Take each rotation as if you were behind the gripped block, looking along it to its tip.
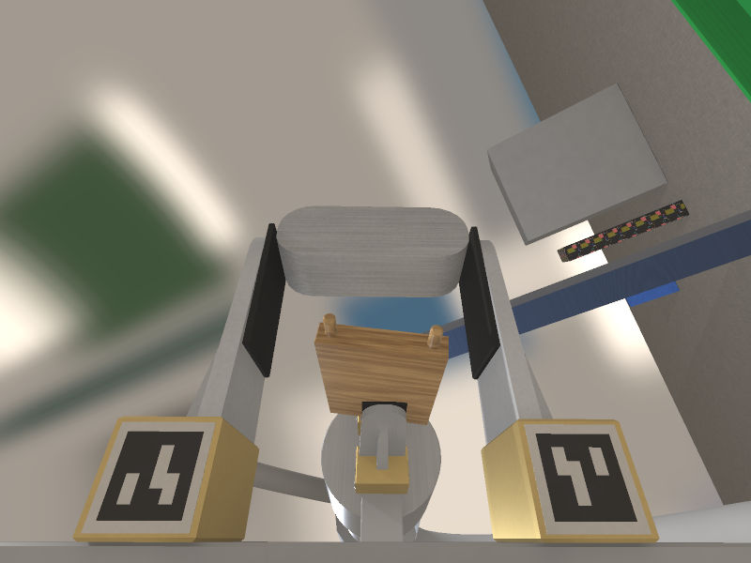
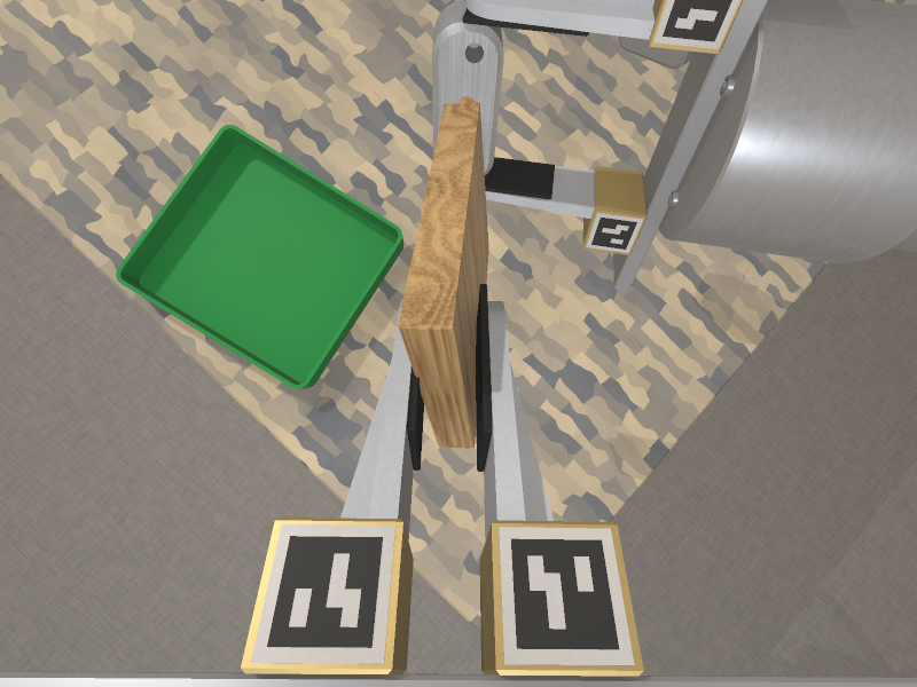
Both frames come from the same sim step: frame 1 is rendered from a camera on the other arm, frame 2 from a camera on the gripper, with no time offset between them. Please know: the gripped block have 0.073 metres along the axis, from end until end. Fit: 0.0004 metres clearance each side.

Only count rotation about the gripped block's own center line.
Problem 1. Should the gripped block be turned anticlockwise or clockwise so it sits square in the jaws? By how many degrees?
7.2° clockwise
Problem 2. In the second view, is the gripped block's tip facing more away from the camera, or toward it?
Away
